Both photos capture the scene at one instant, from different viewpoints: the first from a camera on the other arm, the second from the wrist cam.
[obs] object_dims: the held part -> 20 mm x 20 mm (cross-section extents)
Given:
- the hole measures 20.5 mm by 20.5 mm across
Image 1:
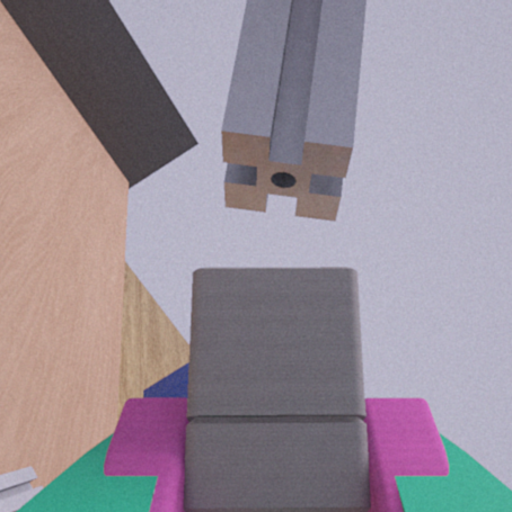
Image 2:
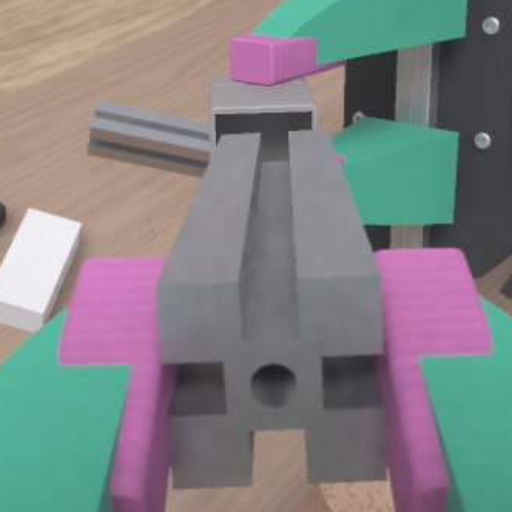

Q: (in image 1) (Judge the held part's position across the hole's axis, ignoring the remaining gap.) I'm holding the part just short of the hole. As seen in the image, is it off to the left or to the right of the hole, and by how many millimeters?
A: To the right, 1.6 mm
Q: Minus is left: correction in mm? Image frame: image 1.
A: -1.6 mm
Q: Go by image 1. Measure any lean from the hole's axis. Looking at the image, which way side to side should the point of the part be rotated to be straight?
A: Right
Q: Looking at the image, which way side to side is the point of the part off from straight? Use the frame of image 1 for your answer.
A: Left
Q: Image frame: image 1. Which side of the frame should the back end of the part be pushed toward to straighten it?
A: Left
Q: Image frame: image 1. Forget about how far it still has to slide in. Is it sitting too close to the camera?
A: Yes
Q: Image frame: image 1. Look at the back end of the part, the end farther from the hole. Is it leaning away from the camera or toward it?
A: Away
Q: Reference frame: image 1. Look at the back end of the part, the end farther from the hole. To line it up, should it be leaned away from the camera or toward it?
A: Toward it
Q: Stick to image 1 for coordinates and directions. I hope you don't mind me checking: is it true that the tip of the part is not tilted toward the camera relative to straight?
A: No
